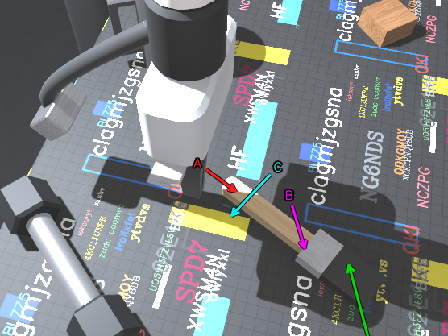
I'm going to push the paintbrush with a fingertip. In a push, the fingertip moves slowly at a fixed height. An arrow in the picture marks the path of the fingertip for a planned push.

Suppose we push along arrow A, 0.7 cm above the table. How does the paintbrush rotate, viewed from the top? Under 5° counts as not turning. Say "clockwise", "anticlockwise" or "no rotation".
no rotation
